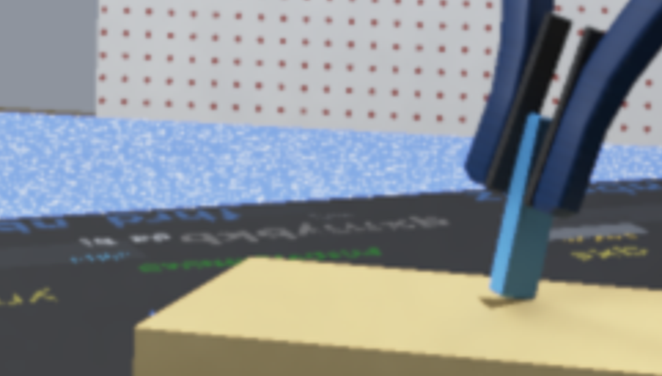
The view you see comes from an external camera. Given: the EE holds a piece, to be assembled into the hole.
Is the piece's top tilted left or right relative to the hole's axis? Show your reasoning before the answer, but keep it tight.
Bottom at (508, 296)
30 mm back along its center line: (541, 140)
If it were straight, that would be at (513, 139)
The difference has a component of 28.4 px right
At about 5.25 px/mm, that's 28.4 / 5.25 = 5.4 mm
Its top leans asin(5.4 / 30) = 10° that way, so its bottom points left
Answer: Right
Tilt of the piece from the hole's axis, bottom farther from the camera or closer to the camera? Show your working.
If it were straight, the piece would be seen about 76° from end-on
It's seen about 86° from end-on
Its top leans 86 - 76 = 10° farther from the camera, so its bottom points closer to the camera
Answer: Closer
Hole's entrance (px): (498, 301)
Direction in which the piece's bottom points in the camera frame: [-0.21, 0.97, -0.14]
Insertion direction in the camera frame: [-0.03, 1.00, 0.03]
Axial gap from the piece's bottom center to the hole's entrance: 1.0 mm
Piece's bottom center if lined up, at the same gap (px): (499, 295)
